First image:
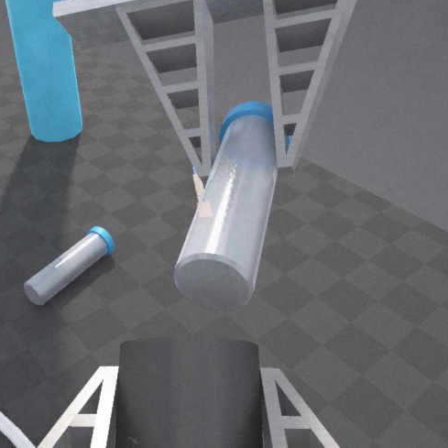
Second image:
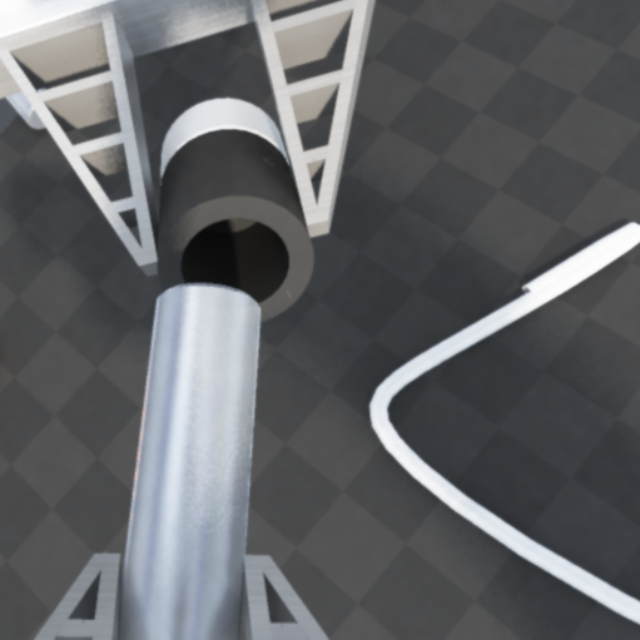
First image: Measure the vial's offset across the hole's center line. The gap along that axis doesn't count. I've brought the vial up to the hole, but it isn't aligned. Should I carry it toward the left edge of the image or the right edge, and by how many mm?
The left edge, 5.3 mm
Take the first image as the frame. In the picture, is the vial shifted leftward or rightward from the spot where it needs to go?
It's shifted rightward.
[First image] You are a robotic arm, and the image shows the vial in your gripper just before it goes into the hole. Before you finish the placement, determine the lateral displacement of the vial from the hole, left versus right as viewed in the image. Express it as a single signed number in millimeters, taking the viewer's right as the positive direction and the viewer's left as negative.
+5.3 mm
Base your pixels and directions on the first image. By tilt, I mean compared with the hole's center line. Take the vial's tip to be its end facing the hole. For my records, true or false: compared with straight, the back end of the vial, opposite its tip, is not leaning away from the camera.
False
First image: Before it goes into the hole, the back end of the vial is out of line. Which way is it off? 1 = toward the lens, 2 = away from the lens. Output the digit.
2
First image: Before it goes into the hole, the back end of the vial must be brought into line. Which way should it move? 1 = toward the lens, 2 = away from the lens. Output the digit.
1
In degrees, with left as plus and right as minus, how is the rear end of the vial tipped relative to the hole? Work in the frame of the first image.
-13°
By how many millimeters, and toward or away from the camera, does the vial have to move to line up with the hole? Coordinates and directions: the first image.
1.9 mm away from the camera.
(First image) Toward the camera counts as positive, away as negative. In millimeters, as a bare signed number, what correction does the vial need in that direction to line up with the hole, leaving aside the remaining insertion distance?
-1.9
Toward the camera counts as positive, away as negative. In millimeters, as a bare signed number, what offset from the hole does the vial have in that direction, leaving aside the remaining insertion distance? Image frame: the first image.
1.9
